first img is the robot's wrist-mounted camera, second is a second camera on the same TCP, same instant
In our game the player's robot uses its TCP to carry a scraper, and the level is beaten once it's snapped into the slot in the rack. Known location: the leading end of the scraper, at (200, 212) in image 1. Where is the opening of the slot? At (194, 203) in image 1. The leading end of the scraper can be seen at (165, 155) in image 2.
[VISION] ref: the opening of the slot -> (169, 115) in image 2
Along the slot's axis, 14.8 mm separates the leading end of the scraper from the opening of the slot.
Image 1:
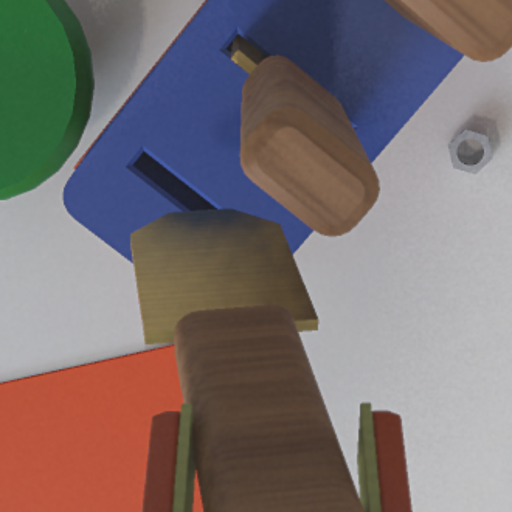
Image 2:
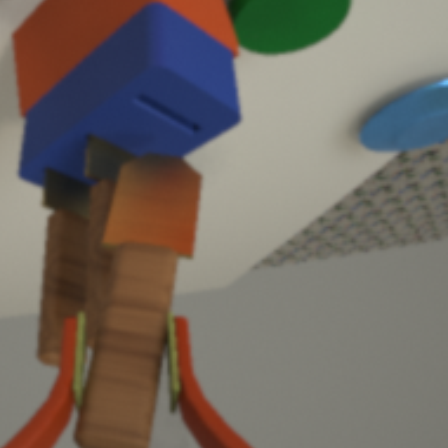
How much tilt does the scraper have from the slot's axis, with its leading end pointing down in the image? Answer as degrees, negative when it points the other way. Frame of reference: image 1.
-12
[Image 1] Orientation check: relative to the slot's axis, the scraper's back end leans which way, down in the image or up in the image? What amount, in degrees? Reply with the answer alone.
12 degrees down
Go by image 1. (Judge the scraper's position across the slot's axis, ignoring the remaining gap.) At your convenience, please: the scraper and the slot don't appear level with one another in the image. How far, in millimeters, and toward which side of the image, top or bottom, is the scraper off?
Toward the top, 2.0 mm
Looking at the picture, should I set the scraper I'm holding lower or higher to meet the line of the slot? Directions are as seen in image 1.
lower
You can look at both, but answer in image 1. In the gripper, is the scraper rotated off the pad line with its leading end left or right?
left
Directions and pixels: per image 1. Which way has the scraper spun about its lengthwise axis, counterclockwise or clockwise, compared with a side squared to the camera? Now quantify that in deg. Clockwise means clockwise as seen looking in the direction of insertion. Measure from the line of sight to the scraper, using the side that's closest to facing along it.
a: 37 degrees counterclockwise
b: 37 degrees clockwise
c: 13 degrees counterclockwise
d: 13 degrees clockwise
d
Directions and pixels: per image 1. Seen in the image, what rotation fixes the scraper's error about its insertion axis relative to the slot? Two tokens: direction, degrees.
clockwise 40
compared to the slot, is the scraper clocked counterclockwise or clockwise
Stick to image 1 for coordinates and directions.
counterclockwise
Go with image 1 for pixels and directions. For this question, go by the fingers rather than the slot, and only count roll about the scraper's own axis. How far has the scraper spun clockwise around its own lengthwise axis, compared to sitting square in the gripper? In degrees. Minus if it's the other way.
1
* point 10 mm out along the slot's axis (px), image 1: (192, 217)
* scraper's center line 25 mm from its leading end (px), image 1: (219, 284)
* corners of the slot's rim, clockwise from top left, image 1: (143, 151), (256, 240), (244, 254), (131, 166)
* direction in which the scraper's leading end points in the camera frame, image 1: [-0.17, -0.47, 0.87]
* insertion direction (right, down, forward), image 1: [-0.01, -0.28, 0.96]
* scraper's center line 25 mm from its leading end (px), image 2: (154, 213)
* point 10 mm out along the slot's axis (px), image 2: (170, 139)
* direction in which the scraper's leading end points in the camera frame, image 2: [0.18, -0.77, 0.61]
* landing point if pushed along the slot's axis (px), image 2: (163, 119)
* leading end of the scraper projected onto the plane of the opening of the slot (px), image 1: (203, 193)
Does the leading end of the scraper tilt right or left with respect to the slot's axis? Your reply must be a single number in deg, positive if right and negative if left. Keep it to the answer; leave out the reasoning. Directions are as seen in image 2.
8
